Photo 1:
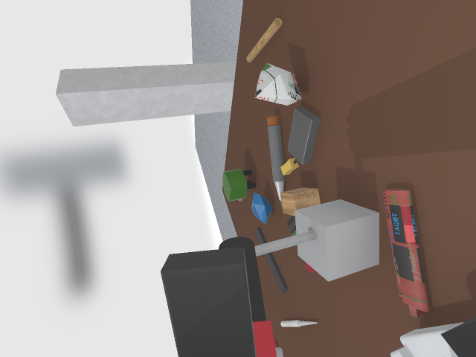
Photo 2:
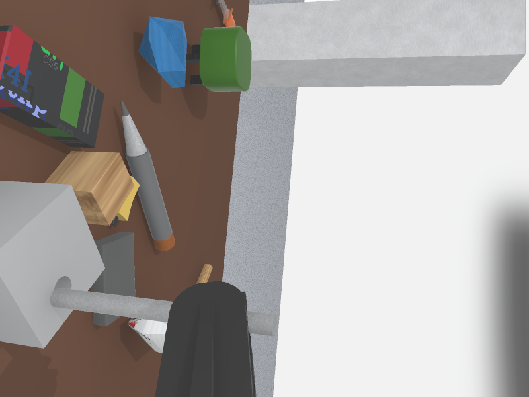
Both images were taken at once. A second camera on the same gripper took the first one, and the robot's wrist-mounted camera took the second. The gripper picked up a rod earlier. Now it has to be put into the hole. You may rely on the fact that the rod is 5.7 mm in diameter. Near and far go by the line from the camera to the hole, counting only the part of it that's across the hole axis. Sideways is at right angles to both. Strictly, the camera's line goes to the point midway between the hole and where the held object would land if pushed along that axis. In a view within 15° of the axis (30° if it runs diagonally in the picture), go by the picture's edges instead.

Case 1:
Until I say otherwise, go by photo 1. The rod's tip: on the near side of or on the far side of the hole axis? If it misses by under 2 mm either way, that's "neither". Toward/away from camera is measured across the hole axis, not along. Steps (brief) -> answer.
Photo 1: tip at (314, 235), hole at (311, 232)
Photo 2: tip at (57, 297), hole at (63, 288)
Let g be the gap along the axis, d the offset away from photo 1's camera, and s the offset downward in photo 1
s ≈ 1.7 mm
In photo 1 it looks -1.2 mm out along the axis: 0.87 g + 0.49 d = -1.2
In photo 2 it looks 2.7 mm across the axis (down is positive): -0.99 d - 0.17 s = 2.7
Solving: g = 0.3 mm, d = -3.0 mm
=> near side
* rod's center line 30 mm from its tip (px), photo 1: (270, 247)
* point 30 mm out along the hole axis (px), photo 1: (268, 244)
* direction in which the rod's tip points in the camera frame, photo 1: [0.95, -0.17, 0.27]
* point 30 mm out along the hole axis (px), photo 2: (151, 299)
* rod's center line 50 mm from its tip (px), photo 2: (213, 317)
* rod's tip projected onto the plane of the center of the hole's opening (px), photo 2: (55, 297)
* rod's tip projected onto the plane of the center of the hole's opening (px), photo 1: (314, 234)
